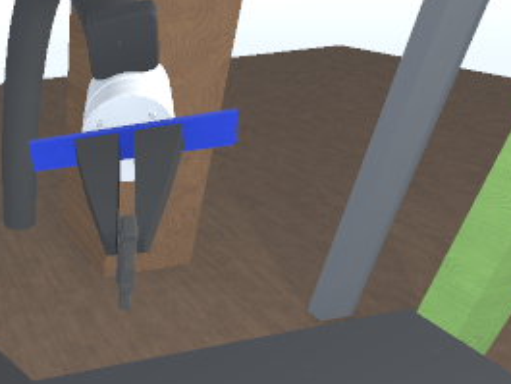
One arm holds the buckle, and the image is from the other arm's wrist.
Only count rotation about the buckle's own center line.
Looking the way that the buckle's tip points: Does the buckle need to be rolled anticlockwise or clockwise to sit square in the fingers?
clockwise
